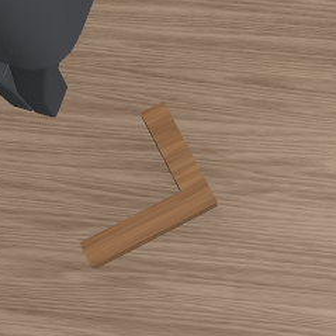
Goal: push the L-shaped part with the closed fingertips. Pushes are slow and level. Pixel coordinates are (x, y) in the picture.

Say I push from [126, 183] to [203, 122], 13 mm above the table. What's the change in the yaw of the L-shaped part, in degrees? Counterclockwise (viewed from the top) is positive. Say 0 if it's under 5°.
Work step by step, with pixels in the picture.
In the picture, it goes mostly right.
The center of mass is at [159, 193].
The push's line passes above the center of mass.
Pushing right, above the center of mass, turns it clockwise.
Answer: -25
